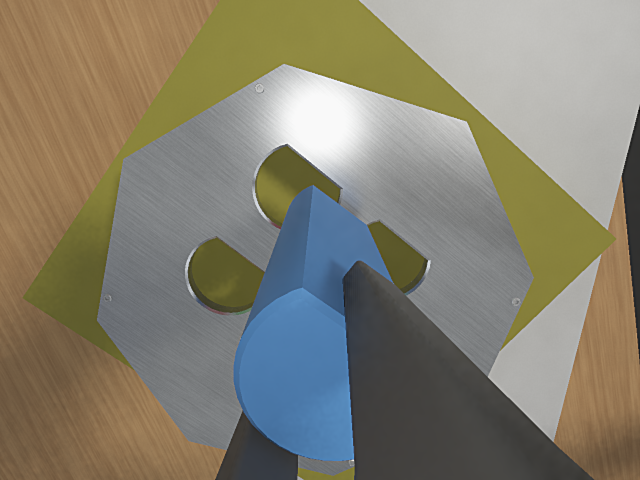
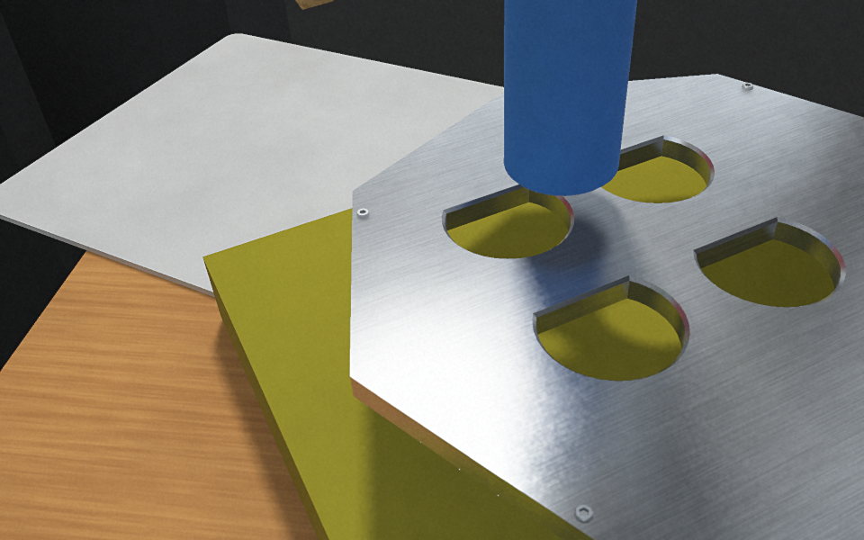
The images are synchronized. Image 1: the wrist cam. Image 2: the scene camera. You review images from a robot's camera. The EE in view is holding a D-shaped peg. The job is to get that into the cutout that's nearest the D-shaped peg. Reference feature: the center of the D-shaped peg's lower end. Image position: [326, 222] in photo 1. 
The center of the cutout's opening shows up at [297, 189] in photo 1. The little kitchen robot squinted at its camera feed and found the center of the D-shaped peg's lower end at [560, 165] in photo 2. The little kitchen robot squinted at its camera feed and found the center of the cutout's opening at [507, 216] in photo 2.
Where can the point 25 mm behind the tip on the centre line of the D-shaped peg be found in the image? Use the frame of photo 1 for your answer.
[327, 239]
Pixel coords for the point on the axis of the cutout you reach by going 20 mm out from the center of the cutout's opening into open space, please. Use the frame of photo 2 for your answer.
[507, 161]
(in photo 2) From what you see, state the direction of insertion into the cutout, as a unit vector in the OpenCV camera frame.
[0.06, 0.75, 0.66]
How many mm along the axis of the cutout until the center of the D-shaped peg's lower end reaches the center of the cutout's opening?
13.7 mm
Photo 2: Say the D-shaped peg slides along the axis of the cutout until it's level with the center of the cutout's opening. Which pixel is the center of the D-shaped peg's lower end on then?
[558, 201]
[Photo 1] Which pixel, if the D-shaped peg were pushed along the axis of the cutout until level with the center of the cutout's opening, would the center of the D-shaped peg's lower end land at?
[325, 215]
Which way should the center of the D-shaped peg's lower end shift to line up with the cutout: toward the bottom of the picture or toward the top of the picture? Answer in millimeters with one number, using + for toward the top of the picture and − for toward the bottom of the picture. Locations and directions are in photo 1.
12.1
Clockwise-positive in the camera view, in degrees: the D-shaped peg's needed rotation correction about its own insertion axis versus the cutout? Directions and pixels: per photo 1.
2°
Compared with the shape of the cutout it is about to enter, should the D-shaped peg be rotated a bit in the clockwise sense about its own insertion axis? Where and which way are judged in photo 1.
Yes
